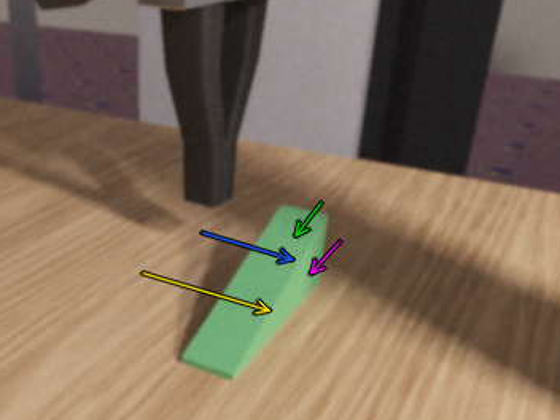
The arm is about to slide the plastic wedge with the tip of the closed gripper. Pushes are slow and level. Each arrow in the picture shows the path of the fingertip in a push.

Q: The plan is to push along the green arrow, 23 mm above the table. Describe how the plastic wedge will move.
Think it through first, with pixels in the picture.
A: The push goes from [321, 202] to [296, 235].
In the picture, it goes mostly down.
The center of mass is at [271, 282]. Projected to the push's height, it's at [273, 260].
The push's line passes through the center of mass.
Pushing down, through the center of mass, slides it with almost no turn.
Answer: It slides along with almost no turn.
